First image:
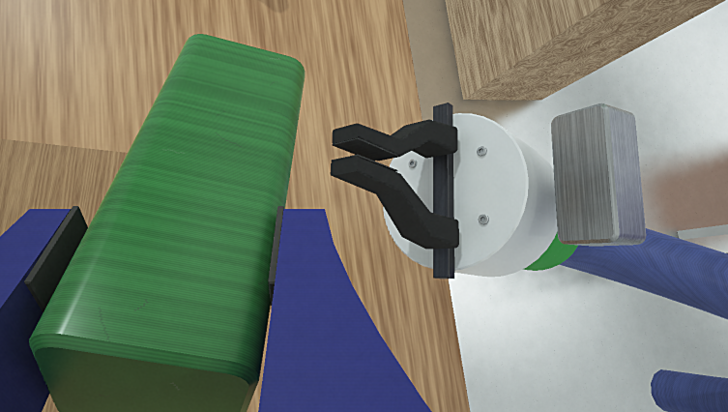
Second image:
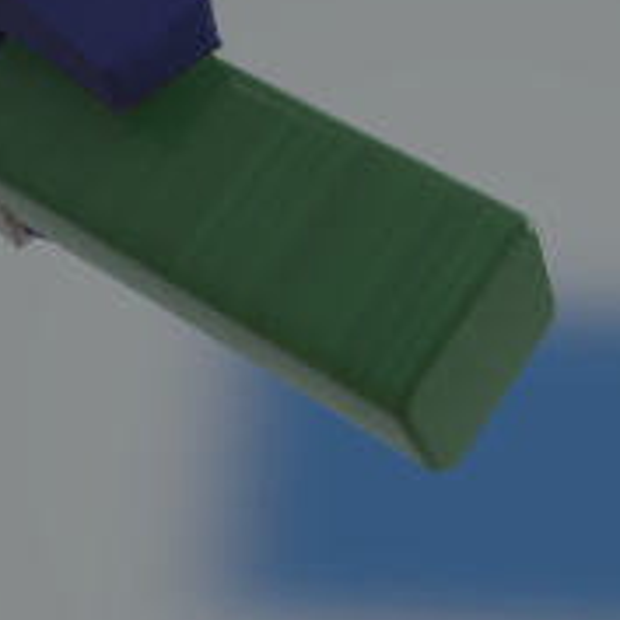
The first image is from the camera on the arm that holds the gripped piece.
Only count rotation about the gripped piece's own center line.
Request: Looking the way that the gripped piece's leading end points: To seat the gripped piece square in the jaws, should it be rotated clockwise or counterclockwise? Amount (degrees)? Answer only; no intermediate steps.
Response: 15.0° counterclockwise
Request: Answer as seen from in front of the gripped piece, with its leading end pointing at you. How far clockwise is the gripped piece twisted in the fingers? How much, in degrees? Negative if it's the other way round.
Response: -15.0
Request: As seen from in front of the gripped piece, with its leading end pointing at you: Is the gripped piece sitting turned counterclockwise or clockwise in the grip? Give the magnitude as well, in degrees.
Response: 15.0° counterclockwise
